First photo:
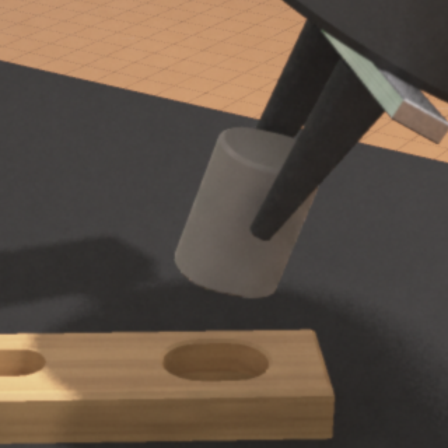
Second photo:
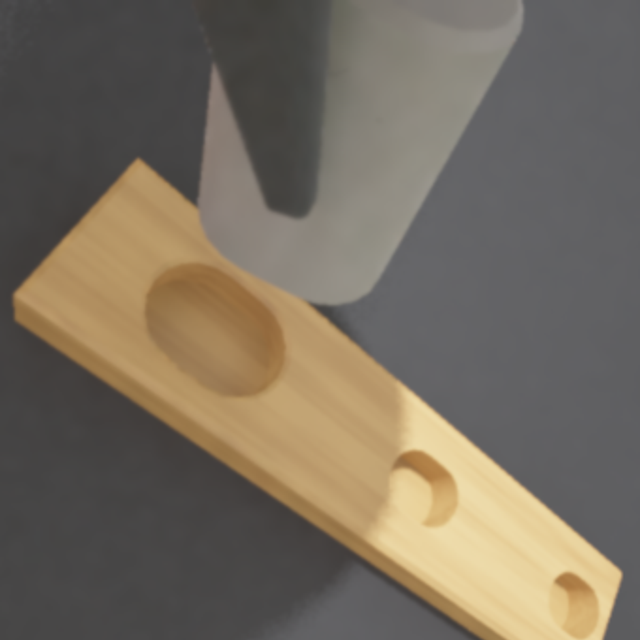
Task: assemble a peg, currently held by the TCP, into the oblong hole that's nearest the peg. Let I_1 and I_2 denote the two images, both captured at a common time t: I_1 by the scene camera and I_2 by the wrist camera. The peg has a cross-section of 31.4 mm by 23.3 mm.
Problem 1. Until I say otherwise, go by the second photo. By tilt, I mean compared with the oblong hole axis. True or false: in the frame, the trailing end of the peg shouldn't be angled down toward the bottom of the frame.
False

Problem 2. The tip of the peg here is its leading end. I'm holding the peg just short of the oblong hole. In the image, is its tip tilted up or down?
Down

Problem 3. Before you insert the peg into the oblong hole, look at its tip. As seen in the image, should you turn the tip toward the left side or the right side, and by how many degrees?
The left side, 10.5 degrees

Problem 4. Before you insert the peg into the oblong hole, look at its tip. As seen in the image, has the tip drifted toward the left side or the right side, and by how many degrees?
The right side, 10.5 degrees

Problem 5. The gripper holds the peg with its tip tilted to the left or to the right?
The tip is tilted to the right.

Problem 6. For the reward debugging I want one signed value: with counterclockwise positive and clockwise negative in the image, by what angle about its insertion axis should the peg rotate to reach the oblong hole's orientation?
-5.1°

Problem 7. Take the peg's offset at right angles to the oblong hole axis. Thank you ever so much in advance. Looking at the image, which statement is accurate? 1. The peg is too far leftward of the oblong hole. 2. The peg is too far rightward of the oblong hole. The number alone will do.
2

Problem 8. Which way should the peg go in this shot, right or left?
It should go left.

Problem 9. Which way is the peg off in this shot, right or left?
It's off to the right.

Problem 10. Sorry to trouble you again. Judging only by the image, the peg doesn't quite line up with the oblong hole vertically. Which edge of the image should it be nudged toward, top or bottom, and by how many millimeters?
Bottom, 6 mm

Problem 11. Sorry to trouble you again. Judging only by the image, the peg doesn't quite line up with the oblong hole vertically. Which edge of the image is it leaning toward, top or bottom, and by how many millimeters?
Top, 6 mm
